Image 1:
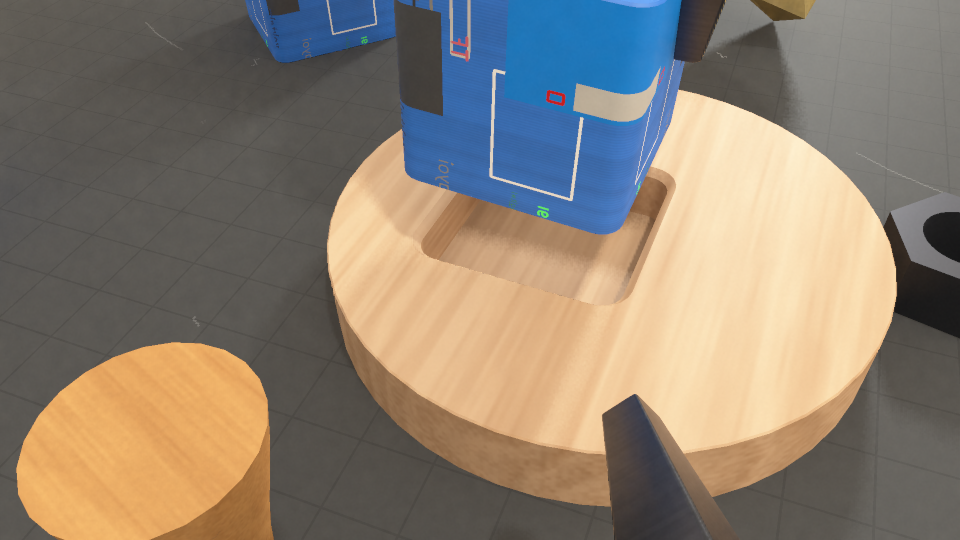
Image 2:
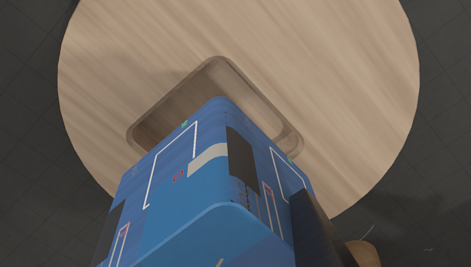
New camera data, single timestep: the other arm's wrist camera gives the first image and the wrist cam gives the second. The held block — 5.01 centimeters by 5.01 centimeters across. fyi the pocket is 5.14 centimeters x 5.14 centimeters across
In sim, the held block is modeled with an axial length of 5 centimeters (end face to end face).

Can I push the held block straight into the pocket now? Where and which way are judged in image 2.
No. Swing the held block's rear end 3 degrees left, pivoting on its leading end. Shift the held block 1 mm left and 3 mm to the near side. Then guide it straight in.
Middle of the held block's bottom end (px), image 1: (543, 142)
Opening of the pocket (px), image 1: (548, 209)
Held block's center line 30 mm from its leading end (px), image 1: (554, 23)
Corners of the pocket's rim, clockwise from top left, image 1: (495, 135), (673, 176), (617, 305), (412, 246)
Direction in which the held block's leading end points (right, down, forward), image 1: [-0.02, 0.69, 0.72]
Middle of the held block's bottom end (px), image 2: (217, 181)
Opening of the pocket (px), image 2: (215, 141)
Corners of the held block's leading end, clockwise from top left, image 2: (115, 180), (221, 89), (314, 183), (214, 252)
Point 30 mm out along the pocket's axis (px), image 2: (212, 190)
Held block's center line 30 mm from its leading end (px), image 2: (218, 246)
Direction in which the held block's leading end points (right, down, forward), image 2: [-0.06, -0.49, 0.87]
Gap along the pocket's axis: 22 mm
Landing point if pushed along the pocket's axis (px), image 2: (219, 147)
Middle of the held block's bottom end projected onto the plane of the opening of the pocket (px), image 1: (540, 215)
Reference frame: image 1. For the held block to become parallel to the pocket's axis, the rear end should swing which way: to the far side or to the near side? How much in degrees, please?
Far side, 2 degrees
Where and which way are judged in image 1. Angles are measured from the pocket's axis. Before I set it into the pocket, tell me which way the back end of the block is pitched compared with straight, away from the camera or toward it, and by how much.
Toward the camera by 2°
